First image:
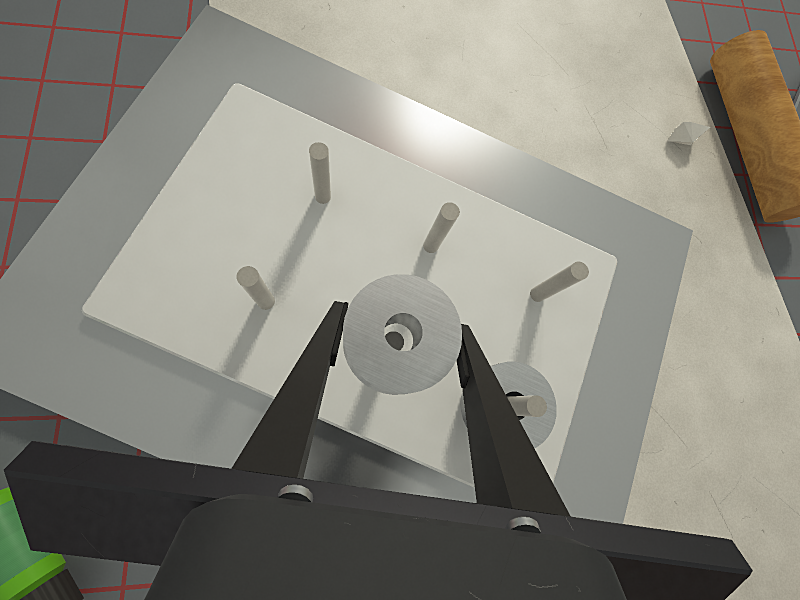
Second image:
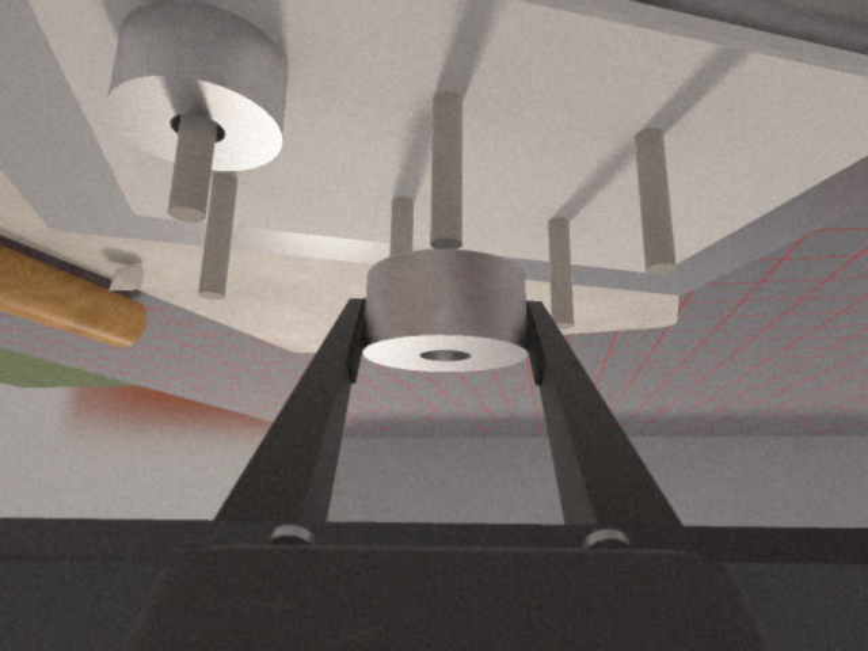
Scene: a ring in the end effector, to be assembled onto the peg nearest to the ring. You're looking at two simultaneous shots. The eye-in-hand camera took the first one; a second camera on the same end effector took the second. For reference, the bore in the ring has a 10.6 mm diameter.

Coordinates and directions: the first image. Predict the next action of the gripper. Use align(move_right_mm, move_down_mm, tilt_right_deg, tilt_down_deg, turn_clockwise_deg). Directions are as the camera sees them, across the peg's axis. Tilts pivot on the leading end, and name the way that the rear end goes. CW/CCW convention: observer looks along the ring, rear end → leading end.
align(0.1, -0.7, 0, 0, 0)

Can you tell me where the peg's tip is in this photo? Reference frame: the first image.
(393, 341)

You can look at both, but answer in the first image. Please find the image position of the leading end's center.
(396, 340)

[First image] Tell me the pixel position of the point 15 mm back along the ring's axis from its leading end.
(402, 332)

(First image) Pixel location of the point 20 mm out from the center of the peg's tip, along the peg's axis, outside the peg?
(401, 332)

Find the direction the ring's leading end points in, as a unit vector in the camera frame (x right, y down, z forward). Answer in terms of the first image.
[-0.14, 0.25, 0.96]

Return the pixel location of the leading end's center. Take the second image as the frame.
(446, 278)

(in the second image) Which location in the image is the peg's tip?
(446, 244)

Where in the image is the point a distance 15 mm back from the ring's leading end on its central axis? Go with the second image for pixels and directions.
(445, 348)

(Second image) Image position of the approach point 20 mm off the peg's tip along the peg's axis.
(445, 334)

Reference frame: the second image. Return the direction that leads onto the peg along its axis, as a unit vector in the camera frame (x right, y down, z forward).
[0.01, -0.96, 0.27]

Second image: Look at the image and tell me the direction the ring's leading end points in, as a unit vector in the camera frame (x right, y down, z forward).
[0.01, -0.96, 0.27]

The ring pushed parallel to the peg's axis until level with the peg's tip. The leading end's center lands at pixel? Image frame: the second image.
(446, 243)

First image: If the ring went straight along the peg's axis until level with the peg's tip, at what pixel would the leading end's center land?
(393, 343)

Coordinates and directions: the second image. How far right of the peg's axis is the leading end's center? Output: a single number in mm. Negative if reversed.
0.0
